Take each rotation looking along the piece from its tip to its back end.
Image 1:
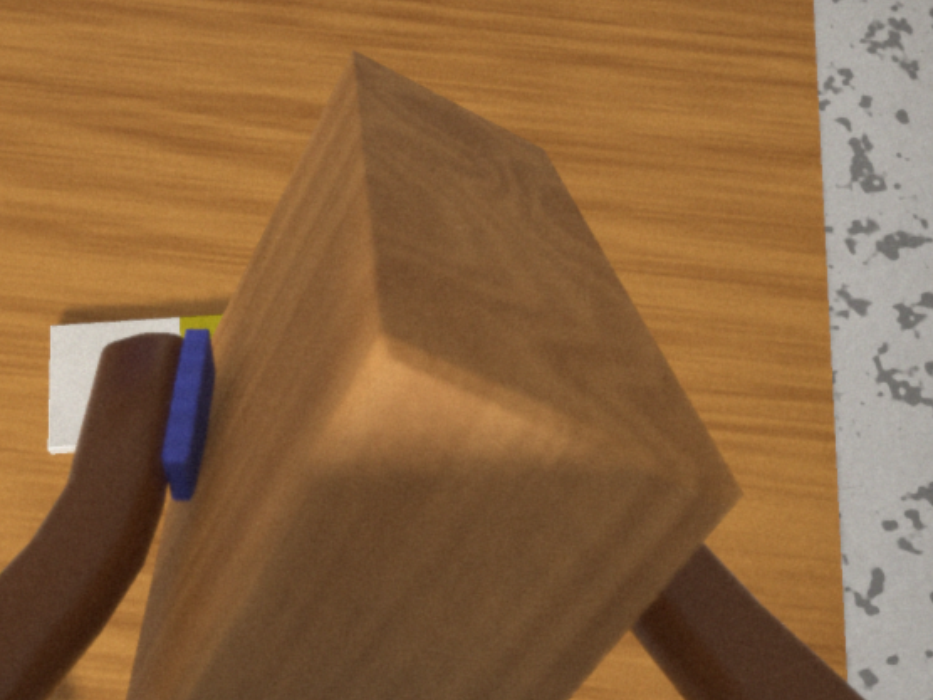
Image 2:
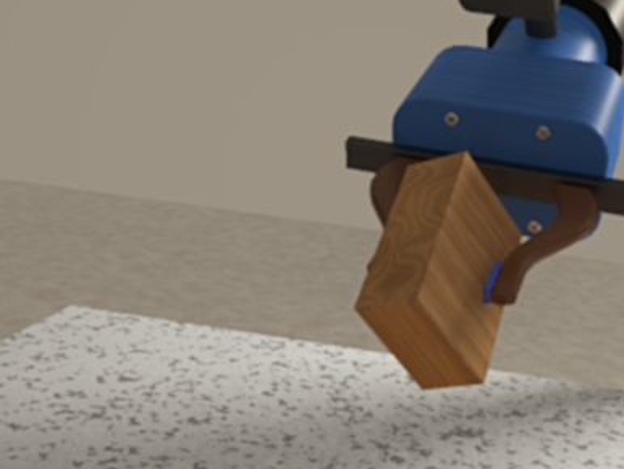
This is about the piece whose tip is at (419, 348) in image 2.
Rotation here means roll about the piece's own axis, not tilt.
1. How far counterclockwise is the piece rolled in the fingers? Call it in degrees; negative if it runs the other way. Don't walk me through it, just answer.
27
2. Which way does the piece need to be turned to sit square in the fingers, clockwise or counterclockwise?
clockwise
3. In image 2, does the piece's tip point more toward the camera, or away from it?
toward
